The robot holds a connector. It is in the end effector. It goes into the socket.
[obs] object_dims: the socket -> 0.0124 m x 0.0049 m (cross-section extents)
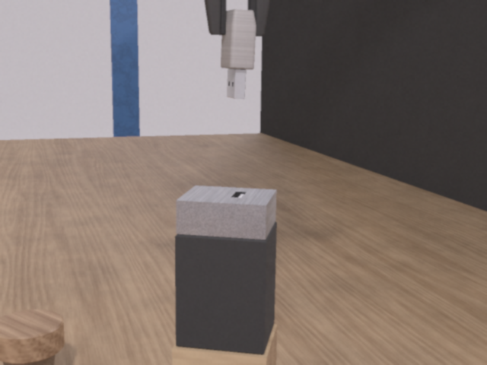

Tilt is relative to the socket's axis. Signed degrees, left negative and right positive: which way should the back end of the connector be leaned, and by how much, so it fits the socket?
-2°
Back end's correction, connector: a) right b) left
b
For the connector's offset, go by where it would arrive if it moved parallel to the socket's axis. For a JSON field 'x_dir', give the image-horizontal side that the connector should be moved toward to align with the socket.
right
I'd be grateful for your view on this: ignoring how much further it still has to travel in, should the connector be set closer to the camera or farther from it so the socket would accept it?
farther
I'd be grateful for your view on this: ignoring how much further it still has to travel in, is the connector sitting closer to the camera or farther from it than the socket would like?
closer
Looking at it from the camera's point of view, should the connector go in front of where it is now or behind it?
behind
